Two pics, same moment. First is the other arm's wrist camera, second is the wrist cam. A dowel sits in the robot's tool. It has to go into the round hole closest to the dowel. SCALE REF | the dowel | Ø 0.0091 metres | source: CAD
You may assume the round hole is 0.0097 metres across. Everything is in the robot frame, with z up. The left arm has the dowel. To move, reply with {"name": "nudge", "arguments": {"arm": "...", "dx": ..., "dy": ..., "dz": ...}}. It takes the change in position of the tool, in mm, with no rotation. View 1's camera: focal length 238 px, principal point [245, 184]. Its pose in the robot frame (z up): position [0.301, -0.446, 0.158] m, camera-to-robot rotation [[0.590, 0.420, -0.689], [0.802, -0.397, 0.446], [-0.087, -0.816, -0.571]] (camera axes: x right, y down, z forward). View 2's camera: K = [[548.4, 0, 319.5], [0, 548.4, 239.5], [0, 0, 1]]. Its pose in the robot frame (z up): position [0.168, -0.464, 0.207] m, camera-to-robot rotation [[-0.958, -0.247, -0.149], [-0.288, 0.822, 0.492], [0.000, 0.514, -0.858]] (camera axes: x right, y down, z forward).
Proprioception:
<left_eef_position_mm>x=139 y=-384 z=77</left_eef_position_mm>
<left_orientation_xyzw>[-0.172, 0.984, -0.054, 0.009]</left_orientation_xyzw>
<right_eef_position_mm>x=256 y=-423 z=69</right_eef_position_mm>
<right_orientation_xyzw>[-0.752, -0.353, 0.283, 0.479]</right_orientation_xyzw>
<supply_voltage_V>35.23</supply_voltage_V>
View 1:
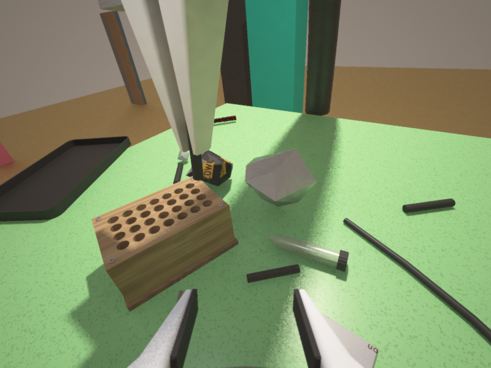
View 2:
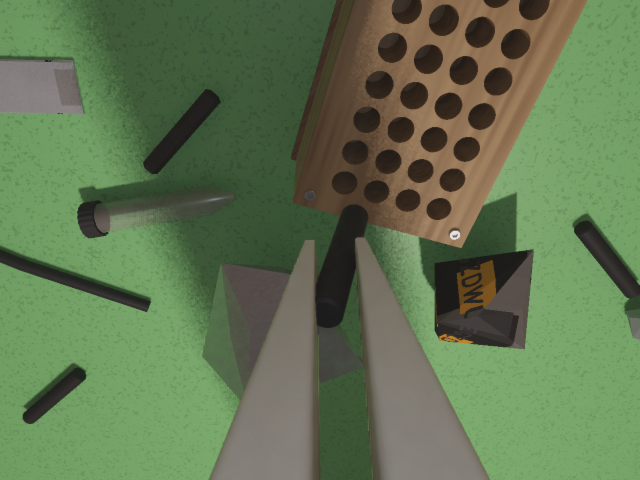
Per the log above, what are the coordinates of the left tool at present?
x=139 y=-384 z=77

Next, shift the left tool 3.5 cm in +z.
{"name": "nudge", "arguments": {"arm": "left", "dx": 0, "dy": 0, "dz": 35}}
